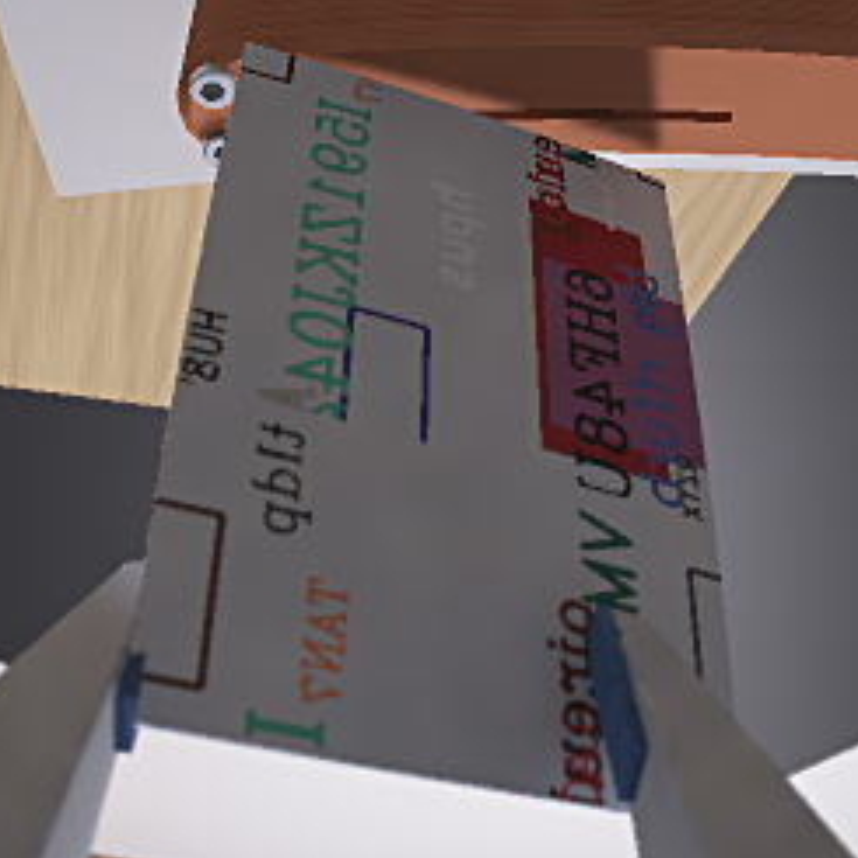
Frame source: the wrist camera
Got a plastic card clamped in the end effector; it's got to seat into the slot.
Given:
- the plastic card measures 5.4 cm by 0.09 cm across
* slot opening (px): [508, 114]
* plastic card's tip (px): [463, 110]
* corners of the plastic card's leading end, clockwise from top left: [257, 44], [654, 176], [650, 181], [255, 50]
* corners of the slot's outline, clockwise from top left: [286, 118], [727, 112], [725, 122], [288, 129]
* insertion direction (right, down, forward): [0.00, -0.91, 0.42]
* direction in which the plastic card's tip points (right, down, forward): [0.03, -0.89, 0.46]
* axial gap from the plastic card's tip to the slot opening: 1.4 mm
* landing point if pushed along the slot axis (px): [463, 103]

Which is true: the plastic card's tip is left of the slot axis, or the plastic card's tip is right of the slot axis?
left

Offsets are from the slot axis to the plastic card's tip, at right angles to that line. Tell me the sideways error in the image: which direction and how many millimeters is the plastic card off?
Left, 5.3 mm

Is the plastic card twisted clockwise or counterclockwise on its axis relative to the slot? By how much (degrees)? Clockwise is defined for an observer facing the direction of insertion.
clockwise, 23.8 degrees

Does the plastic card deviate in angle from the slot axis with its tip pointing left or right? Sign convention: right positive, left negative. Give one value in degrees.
1.6

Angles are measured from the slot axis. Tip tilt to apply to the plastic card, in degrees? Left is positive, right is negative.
+1.6°

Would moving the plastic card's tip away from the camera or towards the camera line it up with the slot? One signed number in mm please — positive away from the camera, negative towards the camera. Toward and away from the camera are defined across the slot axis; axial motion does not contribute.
2.2

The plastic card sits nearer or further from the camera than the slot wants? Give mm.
Nearer, 2.2 mm.

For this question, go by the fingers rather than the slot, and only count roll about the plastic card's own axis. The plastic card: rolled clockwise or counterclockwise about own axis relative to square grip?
clockwise

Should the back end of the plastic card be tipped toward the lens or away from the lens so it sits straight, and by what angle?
Away from the lens, 2.7°

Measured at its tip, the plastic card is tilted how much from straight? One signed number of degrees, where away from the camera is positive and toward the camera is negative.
+2.7°
